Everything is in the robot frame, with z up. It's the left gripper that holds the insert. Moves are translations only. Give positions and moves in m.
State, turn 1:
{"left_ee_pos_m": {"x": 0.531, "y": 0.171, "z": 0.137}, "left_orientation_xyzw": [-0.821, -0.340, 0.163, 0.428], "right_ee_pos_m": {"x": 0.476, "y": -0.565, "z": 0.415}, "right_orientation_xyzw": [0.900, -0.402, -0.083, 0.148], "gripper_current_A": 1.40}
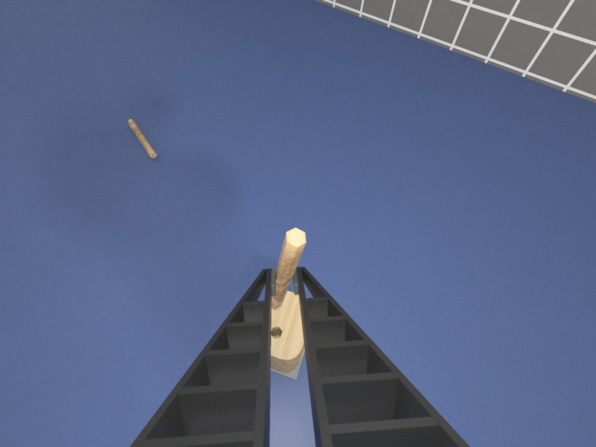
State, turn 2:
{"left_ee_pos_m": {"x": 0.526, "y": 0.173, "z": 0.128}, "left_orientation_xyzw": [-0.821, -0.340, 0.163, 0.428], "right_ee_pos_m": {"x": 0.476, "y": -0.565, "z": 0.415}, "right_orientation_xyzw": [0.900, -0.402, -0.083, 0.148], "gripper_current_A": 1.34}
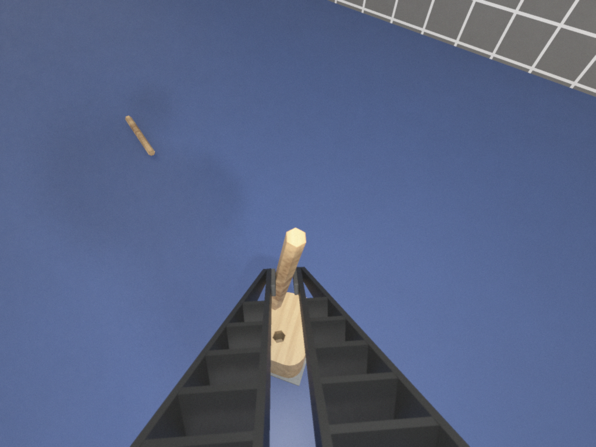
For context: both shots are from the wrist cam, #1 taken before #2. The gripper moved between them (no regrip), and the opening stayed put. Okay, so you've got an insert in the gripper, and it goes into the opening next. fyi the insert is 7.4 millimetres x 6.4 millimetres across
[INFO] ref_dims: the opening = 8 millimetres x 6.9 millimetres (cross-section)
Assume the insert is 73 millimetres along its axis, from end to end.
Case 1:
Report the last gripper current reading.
1.34 A
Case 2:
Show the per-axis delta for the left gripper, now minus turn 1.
{"x": -0.005, "y": 0.002, "z": -0.009}
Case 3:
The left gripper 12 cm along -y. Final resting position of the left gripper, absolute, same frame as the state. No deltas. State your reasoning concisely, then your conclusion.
Now at {"x": 0.526, "y": 0.173, "z": 0.128}
Move by {"x": 0.000, "y": -0.120, "z": 0.000}
x: 0.526 + 0.000 = 0.526
y: 0.173 - 0.120 = 0.053
z: 0.128 + 0.000 = 0.128
Answer: {"x": 0.526, "y": 0.053, "z": 0.128}
